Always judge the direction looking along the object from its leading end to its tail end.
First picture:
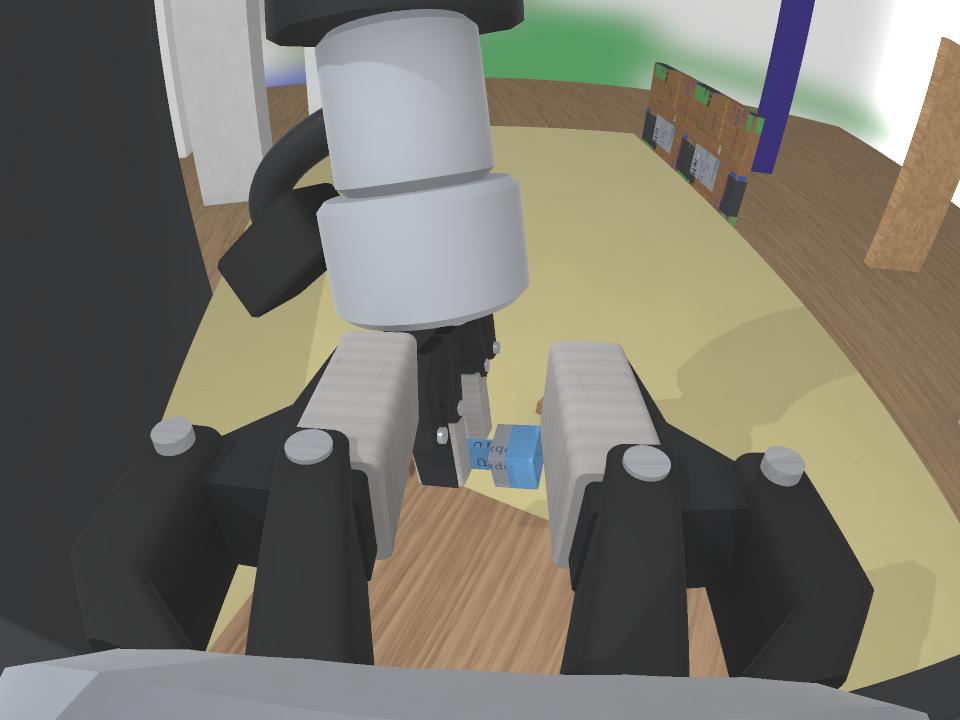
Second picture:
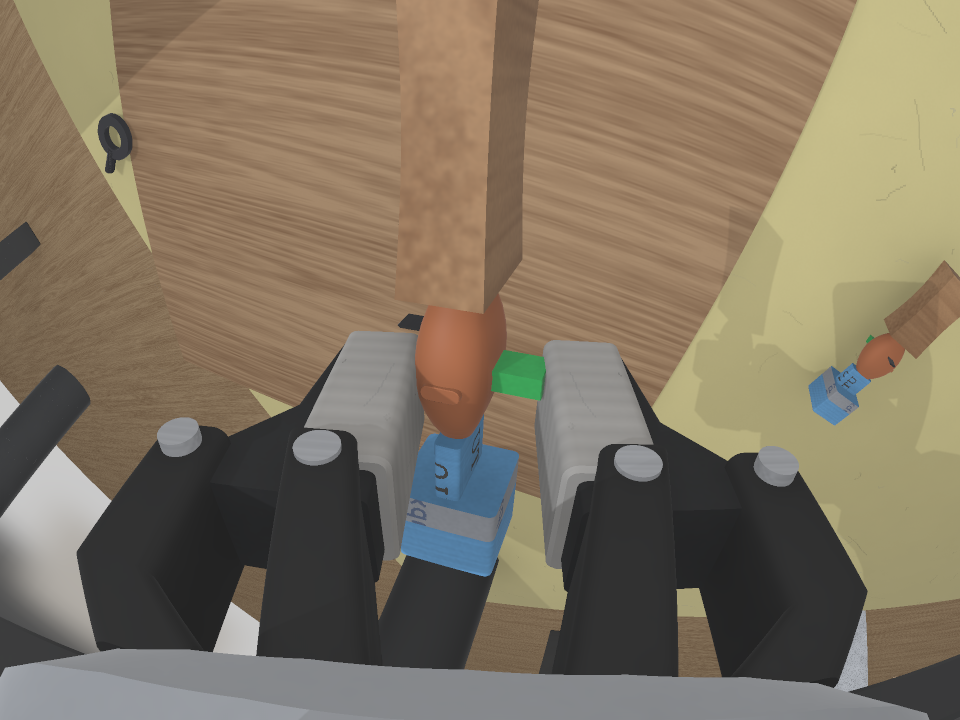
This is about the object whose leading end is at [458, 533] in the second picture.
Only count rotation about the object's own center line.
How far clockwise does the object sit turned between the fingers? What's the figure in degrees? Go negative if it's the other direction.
-15
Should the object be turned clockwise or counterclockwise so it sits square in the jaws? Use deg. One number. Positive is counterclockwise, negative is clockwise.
-15
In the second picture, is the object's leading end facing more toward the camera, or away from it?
Away
